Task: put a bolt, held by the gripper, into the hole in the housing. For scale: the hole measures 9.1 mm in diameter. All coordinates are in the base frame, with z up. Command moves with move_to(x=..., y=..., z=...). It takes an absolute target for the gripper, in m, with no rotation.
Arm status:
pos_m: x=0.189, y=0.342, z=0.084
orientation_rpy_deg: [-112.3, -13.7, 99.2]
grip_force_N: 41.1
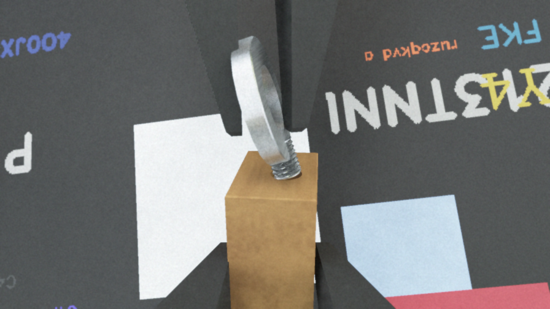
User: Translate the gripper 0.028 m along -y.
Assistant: move_to(x=0.189, y=0.314, z=0.084)
